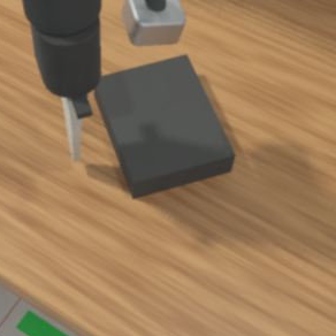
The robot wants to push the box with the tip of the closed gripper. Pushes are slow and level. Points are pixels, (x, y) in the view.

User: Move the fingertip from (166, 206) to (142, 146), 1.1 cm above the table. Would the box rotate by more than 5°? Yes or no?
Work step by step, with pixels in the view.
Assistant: In the view, it goes mostly up.
The center of mass is at (160, 124).
The push's line passes left of the center of mass.
Pushing up, left of the center of mass, turns it clockwise.
Answer: Yes
